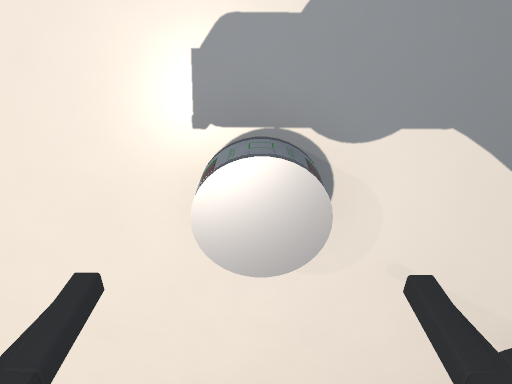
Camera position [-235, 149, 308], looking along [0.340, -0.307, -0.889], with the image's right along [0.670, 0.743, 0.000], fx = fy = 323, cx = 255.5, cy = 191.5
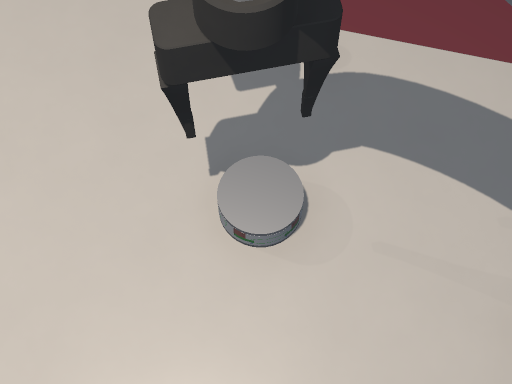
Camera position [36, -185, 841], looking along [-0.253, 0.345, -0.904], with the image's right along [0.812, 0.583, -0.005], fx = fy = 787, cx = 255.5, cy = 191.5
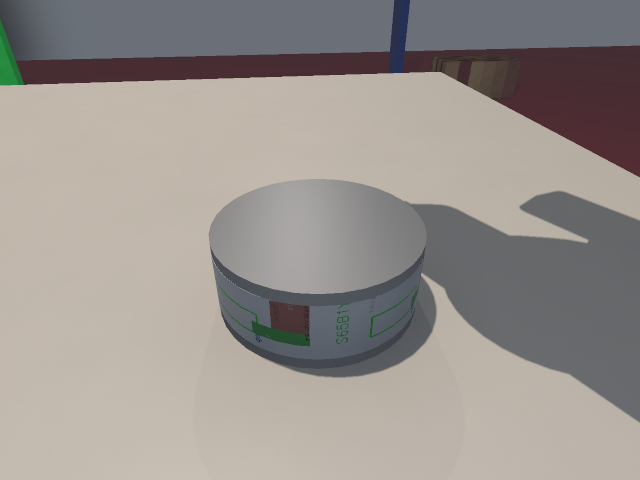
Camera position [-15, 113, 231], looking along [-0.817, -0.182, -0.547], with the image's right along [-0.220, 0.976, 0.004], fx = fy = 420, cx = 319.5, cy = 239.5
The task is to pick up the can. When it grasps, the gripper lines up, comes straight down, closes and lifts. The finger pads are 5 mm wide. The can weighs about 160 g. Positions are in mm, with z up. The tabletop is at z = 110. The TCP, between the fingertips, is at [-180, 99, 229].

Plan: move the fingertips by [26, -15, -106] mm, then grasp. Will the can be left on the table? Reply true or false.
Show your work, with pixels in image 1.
Open fingertips: [190, 200] and [338, 202]
Their height above the table: 13 mm
Way in: clear.
The fingers overlap it by 22 mm from their tips.
Width at the pads: 84 mm
Once gripped, the pads press on it head-on.
Weight: about 160 g
Center of mass: [261, 208], 3 mm horizontally from the middle of where it's gripped
The pads can hold that.
Answer: false
